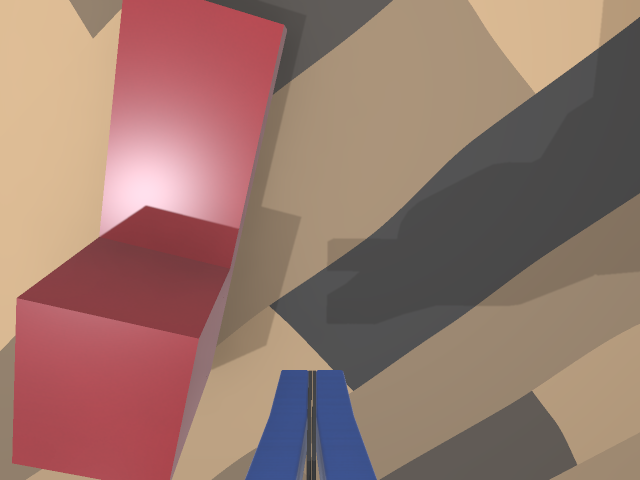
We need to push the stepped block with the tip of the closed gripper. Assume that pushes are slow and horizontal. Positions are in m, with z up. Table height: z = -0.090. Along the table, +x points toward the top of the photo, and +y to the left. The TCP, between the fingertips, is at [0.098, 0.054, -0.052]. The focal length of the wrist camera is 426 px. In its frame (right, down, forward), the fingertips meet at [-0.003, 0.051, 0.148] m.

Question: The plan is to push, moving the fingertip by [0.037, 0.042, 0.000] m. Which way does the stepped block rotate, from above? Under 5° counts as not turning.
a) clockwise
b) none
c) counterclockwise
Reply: c

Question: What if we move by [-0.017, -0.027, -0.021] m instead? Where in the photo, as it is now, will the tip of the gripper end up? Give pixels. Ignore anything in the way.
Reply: [378, 386]

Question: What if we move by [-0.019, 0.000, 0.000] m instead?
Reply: [312, 428]
